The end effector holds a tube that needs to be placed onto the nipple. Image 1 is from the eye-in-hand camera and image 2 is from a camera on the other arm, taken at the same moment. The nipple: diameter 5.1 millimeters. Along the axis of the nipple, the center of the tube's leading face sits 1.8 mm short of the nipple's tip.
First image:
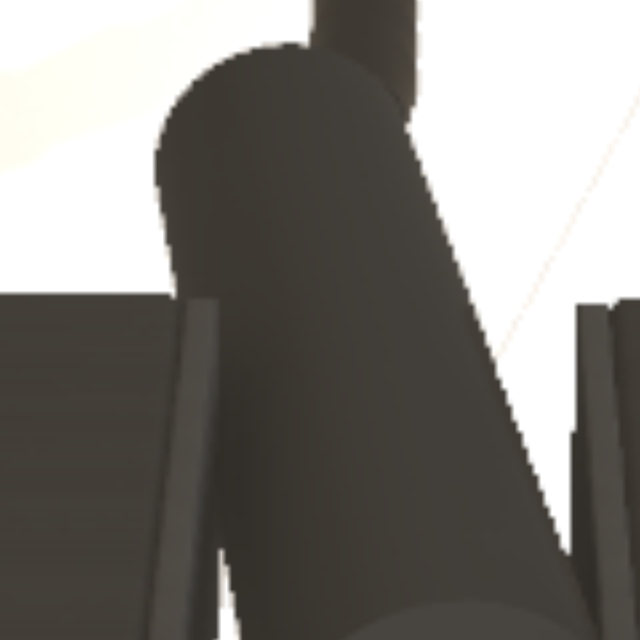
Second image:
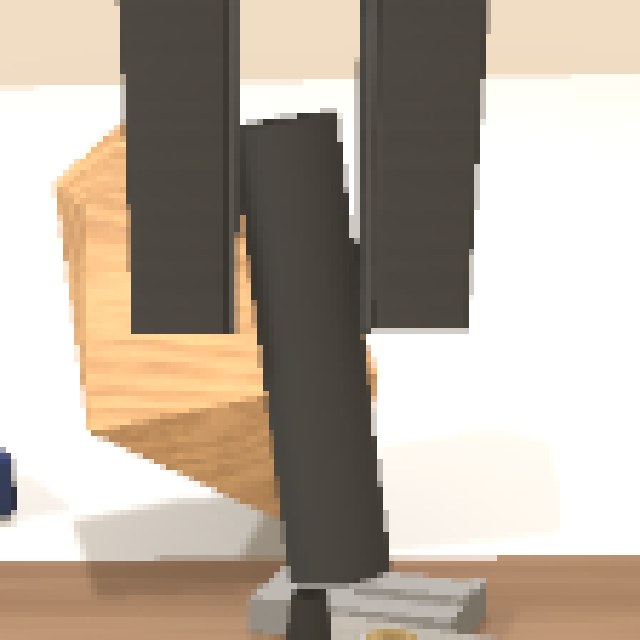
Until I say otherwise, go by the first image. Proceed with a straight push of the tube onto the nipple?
Not yet. Tilt the tube's tail end 8° to the left and 3° toward the viewer, pivoting on its leading end. Shift the tube 3.1 mm to the right and 1.4 mm toward the viewer. Then slide it straight on.
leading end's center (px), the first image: (283, 161)
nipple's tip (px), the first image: (360, 122)
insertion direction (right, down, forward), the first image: [-0.05, -0.28, 0.96]
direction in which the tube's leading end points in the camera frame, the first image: [-0.19, -0.33, 0.92]
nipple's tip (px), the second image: (309, 593)
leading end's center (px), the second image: (339, 573)
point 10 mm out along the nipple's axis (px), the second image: (311, 502)
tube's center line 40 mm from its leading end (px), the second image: (293, 195)
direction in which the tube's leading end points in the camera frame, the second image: [0.15, 0.94, 0.30]
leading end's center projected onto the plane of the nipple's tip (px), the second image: (339, 590)
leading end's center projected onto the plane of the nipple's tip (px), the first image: (284, 148)
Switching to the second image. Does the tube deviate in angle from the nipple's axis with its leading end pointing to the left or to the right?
right
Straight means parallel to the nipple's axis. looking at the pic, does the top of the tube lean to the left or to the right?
left
